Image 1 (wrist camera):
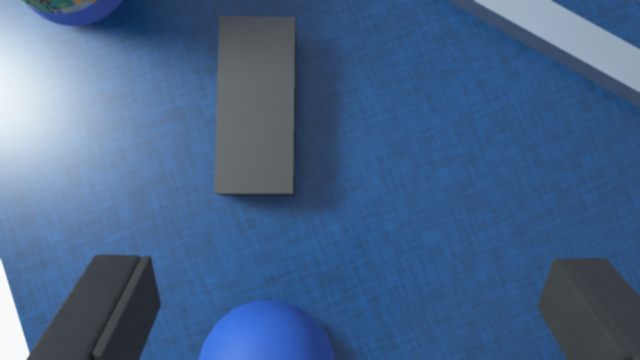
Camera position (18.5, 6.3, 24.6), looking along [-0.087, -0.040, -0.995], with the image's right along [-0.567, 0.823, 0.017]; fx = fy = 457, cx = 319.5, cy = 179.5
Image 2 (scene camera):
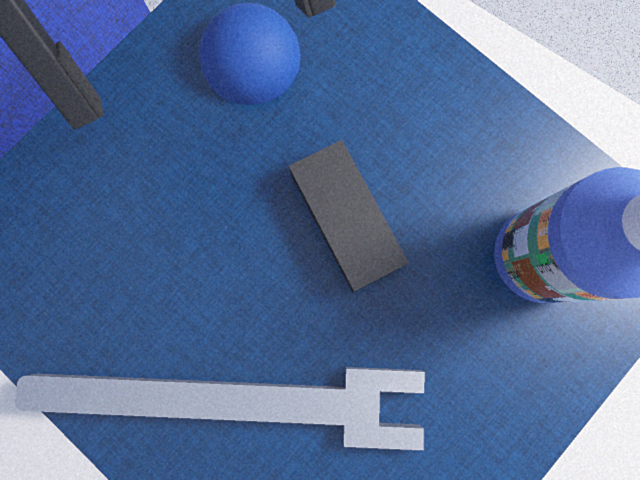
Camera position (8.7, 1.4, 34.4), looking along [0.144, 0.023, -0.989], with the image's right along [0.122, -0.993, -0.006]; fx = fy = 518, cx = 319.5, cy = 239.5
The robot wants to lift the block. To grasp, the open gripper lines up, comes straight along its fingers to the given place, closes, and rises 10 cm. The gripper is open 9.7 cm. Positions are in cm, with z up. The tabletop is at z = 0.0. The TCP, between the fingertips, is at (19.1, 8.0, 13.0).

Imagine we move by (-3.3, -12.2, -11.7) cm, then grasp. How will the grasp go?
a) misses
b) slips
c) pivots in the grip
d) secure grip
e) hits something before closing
e

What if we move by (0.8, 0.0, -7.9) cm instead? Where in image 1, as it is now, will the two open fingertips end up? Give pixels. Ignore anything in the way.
(209, 273) and (439, 274)

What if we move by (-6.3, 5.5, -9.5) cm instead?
(403, 208) and (610, 209)

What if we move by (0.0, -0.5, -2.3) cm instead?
(169, 260) and (490, 262)
